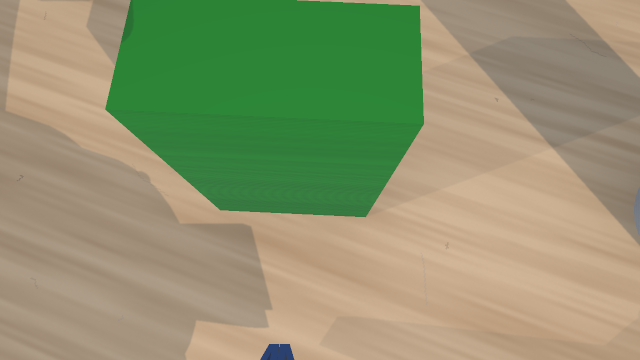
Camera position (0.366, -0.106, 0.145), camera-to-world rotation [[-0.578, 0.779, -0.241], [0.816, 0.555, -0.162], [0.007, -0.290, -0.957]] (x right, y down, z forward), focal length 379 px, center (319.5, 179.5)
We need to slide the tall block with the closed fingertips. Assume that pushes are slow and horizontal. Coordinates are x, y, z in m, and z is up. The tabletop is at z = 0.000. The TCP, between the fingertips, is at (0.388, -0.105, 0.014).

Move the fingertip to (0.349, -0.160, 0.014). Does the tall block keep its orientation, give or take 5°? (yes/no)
no

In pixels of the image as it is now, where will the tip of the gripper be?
(224, 167)

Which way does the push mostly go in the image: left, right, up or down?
up

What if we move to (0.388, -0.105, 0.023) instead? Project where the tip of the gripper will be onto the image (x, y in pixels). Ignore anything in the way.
(277, 359)

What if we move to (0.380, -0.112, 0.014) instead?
(277, 319)
